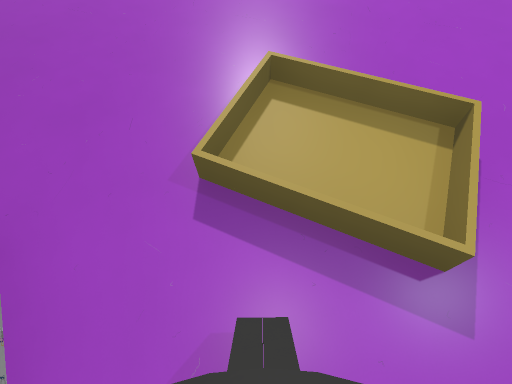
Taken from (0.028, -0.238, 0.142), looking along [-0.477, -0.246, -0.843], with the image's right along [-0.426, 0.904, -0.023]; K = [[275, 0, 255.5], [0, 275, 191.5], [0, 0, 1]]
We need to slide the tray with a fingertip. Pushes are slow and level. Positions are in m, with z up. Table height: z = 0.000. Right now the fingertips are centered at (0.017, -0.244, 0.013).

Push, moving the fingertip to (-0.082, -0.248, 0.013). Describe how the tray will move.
It slides along with almost no turn.

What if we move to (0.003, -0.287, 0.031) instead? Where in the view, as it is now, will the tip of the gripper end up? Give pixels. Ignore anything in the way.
(184, 246)

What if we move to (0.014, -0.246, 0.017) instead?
(261, 321)

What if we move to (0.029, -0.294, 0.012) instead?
(149, 307)

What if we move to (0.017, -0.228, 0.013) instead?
(297, 350)

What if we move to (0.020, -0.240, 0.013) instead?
(268, 344)
